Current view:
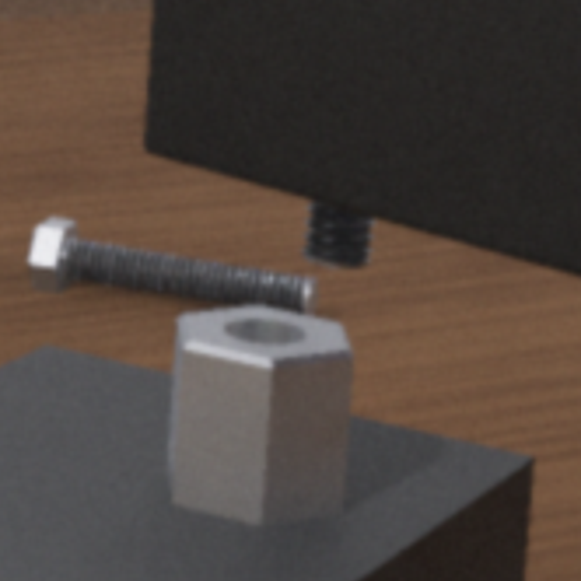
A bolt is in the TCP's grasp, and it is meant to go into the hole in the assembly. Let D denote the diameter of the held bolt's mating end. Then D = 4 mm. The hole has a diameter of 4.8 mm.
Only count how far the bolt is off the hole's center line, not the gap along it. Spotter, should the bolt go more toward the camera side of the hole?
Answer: No

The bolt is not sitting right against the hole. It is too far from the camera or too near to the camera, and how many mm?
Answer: Too near to the camera, by 2.1 mm.

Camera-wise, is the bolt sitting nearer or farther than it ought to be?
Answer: nearer

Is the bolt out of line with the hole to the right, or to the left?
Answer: right

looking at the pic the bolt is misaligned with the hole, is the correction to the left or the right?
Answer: to the left

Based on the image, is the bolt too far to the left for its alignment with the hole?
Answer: No
